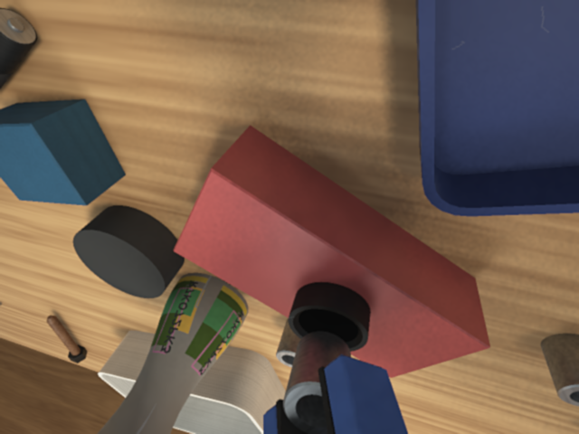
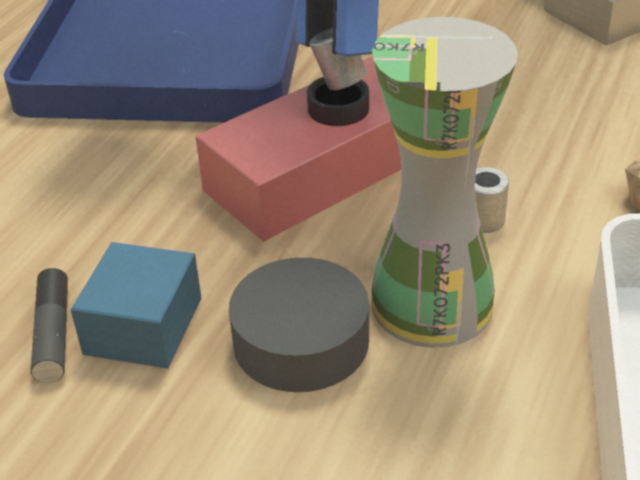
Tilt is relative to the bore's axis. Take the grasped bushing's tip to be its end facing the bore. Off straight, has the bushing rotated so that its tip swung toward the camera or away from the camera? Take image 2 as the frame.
Toward the camera
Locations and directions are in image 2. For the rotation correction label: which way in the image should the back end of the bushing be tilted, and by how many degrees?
Right, 21°
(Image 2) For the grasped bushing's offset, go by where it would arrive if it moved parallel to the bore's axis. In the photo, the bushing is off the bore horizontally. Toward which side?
The right side
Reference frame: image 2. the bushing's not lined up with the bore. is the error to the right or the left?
to the right
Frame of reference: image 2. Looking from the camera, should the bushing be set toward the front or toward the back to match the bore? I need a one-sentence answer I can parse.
It should be set toward the back.
